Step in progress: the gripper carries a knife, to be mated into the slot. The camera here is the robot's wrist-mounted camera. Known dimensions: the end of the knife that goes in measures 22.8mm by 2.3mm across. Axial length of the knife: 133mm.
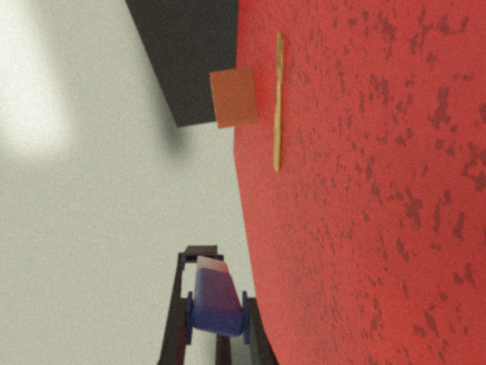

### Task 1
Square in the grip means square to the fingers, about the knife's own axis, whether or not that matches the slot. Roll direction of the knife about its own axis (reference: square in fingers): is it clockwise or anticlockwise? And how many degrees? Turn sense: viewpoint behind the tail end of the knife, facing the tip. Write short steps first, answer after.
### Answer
Across its tip, its midline runs from [198, 256] to [224, 262]
Square in the fingers, that would run from [198, 259] to [224, 259]
So it's rolled about 14° clockwise
So: 14° clockwise
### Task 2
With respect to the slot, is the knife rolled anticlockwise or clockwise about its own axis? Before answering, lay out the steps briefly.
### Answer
Across its tip, its midline runs from [198, 256] to [224, 262]
Matched to the slot, that would run from [198, 259] to [224, 259]
So it's rolled about 14° clockwise
So: clockwise
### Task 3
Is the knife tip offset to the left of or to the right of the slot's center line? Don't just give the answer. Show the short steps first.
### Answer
Tip at [211, 259], slot at [200, 258]
Gap along the axis ≈ 21.4 mm
Pushed straight in, it lands at [212, 255]
Its miss has a component of 11.8 px to the right
Scale that way ≈ 1.17 px/mm
Offset = 11.8 / 1.17 = 10.1 mm
So: right
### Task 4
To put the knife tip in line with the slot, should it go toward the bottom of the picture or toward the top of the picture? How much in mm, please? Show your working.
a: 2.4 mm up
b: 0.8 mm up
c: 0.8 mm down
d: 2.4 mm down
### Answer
Tip at [211, 259], slot at [200, 258]
Gap along the axis ≈ 21.4 mm
Pushed straight in, it lands at [212, 255]
Its miss has a component of 2.8 px toward the top of the picture
Scale that way ≈ 1.16 px/mm
Offset = 2.8 / 1.16 = 2.4 mm
So: d
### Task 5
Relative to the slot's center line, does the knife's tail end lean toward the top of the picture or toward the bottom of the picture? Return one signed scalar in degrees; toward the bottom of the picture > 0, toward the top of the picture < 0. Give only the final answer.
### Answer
1
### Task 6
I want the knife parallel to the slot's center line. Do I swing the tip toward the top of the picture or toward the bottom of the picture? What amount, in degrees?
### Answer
1° down
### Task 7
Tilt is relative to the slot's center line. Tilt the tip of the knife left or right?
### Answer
Right
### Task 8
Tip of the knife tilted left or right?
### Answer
Left
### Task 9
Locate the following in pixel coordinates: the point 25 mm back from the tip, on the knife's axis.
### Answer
[212, 266]
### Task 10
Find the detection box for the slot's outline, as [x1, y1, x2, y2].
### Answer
[185, 255, 214, 260]
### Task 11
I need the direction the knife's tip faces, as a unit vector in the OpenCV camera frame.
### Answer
[-0.05, -0.07, 1.00]
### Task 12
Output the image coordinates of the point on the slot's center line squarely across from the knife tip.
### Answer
[198, 262]
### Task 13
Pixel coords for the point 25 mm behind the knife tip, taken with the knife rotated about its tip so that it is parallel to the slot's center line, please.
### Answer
[211, 265]
